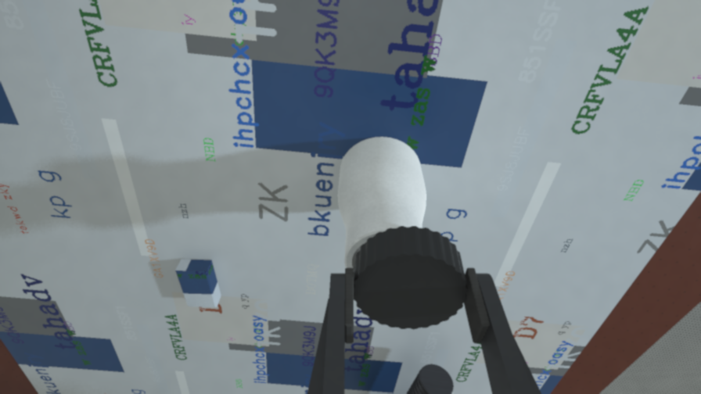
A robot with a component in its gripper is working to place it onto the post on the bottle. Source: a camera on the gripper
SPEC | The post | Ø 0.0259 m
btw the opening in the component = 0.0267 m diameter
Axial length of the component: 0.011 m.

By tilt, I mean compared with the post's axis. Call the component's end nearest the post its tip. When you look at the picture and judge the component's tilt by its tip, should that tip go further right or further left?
The tip should go further left.

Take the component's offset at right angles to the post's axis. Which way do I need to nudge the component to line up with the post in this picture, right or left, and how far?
Left, 6.5 mm

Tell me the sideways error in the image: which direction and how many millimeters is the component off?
Right, 6.5 mm

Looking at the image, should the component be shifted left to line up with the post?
Yes
